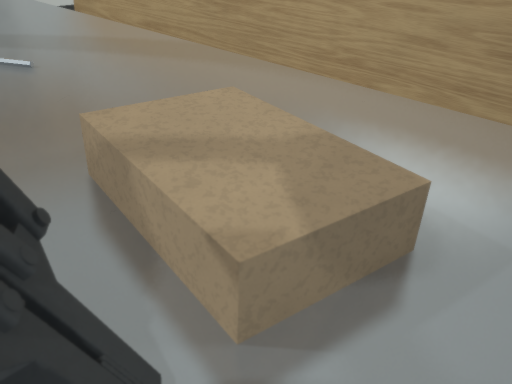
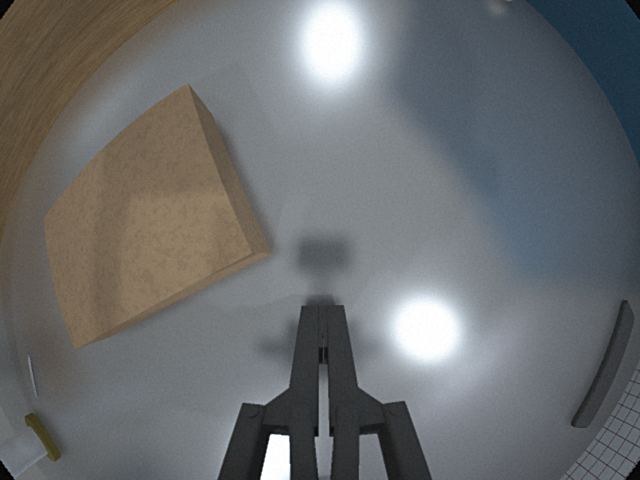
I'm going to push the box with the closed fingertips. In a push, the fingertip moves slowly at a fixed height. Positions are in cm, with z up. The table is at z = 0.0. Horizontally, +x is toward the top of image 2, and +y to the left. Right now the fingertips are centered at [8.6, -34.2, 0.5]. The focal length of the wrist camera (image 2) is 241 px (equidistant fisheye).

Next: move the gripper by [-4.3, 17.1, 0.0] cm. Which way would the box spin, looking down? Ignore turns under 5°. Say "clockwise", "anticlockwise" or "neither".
neither
